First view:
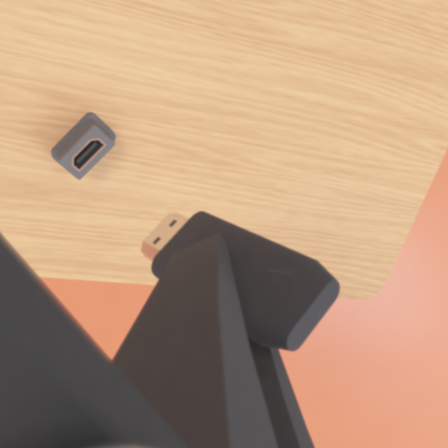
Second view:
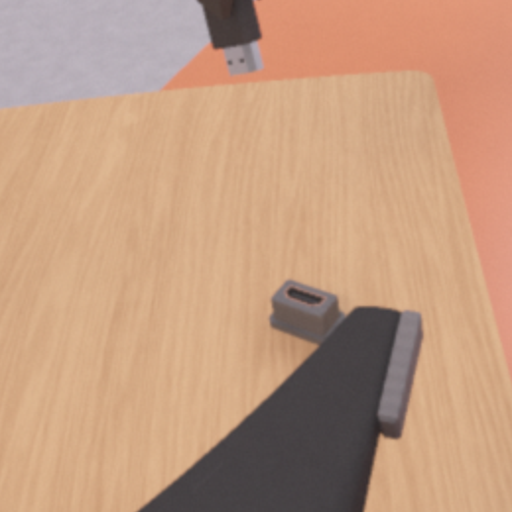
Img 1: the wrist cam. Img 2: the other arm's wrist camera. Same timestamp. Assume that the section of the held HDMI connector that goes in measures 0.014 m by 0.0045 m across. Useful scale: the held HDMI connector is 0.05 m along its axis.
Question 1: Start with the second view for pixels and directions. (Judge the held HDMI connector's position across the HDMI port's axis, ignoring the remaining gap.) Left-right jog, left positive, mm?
-8.7 mm
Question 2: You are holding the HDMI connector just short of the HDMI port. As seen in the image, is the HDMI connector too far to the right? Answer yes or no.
No
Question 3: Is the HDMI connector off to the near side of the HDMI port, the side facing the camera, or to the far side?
far
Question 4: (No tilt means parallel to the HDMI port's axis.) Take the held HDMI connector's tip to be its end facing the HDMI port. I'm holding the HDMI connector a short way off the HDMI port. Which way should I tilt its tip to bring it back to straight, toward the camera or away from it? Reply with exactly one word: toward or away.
away
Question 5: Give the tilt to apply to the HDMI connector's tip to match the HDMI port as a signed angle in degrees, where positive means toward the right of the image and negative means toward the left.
-7°
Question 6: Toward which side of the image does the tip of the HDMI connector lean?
Right
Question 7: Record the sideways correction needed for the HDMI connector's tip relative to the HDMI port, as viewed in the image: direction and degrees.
Left, 7°
